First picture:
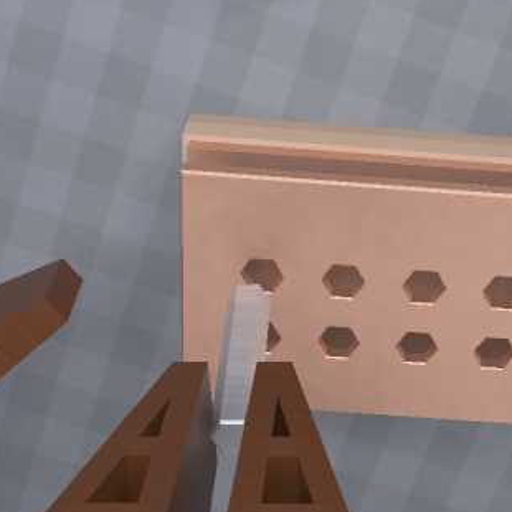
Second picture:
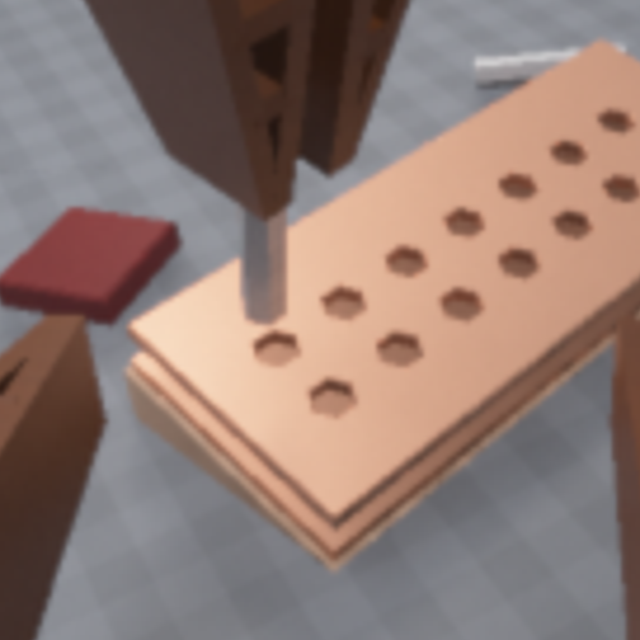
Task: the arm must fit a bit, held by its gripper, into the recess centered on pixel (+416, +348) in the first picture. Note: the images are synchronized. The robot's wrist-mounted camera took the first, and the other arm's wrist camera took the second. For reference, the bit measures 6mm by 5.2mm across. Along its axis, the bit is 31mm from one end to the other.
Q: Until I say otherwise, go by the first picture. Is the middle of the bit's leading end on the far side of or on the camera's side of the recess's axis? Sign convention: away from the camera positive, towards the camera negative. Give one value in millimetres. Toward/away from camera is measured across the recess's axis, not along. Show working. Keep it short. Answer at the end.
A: The first picture: tip at (249, 298), recess at (416, 348)
The second picture: tip at (264, 311), recess at (461, 304)
Let g be the gap along the axis, d the offset away from the first picture's camera, and s the offset to the right in the first picture
s ≈ -25.2 mm
In the first picture it looks -7.9 mm out along the axis: 0.59 g + 0.8 d + 0.09 s = -7.9
In the second picture it looks -3.9 mm out along the axis: 0.67 g - 0.46 d + 0.58 s = -3.9
Solving: g = 7.4 mm, d = -12.5 mm
Answer: -12.5
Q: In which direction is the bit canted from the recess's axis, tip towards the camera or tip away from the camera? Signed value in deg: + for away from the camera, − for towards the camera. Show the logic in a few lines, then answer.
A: If it were straight, the bit would be seen about 34° from end-on
It's seen about 34° from end-on
Its rear end leans 34 - 34 = 0°
Answer: 0
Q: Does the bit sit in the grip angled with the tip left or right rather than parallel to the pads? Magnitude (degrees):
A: Left, 2°
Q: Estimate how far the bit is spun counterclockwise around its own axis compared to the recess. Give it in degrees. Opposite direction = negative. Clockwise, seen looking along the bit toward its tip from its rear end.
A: +5
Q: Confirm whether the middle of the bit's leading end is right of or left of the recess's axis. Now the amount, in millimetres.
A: Left, 25.2 mm
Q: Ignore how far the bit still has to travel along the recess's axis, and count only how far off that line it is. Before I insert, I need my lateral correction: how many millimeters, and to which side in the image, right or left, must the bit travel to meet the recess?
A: 25.2 mm, right
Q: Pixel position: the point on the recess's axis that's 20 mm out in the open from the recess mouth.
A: (419, 432)
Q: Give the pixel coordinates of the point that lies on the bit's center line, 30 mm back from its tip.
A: (233, 434)
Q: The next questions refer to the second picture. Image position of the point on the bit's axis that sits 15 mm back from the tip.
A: (263, 228)
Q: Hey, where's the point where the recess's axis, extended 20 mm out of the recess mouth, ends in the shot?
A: (473, 201)
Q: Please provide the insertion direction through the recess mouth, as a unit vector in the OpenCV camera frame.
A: [-0.10, 0.71, 0.70]
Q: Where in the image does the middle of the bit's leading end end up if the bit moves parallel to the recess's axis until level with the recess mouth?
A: (265, 348)
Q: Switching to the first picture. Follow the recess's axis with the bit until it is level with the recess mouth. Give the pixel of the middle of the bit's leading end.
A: (254, 270)
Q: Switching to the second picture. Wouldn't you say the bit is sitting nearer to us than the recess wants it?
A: Yes
